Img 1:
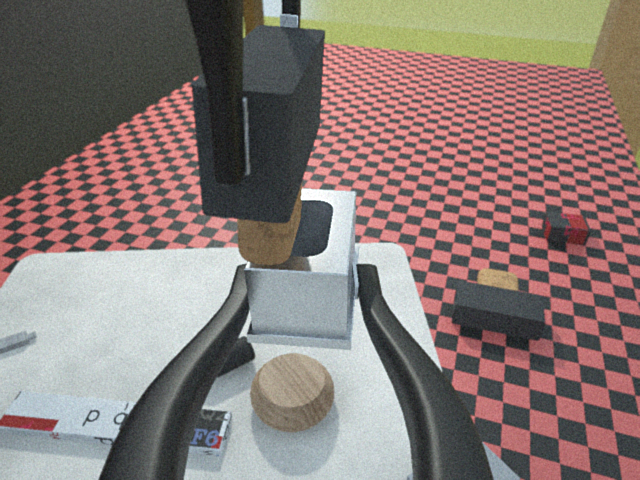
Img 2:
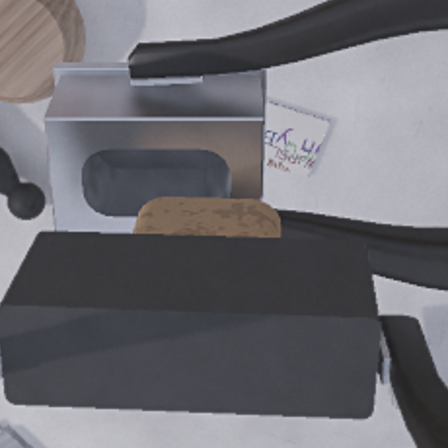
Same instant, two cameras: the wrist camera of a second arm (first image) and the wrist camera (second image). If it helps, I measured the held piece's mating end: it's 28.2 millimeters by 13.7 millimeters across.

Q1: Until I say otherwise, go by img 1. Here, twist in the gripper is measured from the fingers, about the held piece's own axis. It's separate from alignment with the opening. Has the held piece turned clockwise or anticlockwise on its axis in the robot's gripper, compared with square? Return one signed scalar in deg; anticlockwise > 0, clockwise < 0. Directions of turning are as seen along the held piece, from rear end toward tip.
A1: 0
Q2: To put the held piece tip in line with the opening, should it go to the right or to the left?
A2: Right
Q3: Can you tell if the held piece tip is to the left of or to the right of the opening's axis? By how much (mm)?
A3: 10 mm left
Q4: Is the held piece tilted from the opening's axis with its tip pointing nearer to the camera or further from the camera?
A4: Nearer
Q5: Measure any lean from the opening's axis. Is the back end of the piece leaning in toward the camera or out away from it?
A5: away
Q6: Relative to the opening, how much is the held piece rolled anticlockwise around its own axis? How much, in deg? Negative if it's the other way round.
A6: 0
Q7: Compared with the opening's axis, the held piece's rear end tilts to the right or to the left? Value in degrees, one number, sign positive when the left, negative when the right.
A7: -4
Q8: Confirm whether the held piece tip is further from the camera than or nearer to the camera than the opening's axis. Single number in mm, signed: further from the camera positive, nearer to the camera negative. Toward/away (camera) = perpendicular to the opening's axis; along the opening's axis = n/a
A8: -9
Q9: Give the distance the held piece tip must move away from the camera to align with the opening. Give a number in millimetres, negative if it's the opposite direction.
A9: 9
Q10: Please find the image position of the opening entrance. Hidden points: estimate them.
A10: [306, 225]
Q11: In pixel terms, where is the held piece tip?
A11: [271, 235]
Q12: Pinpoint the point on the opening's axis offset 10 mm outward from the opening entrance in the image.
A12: [304, 196]
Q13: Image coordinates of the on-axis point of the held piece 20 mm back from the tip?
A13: [271, 169]
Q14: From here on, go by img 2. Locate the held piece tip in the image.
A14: [209, 228]
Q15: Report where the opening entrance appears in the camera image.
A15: [156, 183]
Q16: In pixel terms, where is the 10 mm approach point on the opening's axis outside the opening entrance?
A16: [153, 207]
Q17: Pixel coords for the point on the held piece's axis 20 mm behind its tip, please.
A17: [201, 275]
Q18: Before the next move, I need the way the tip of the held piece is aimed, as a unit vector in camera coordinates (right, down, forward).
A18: [0.07, -0.45, 0.89]
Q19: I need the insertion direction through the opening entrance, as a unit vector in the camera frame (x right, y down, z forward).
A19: [0.00, -0.51, 0.86]
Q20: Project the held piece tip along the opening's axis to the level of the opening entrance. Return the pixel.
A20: [209, 219]
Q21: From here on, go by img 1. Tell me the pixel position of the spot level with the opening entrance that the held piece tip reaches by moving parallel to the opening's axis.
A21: [272, 245]
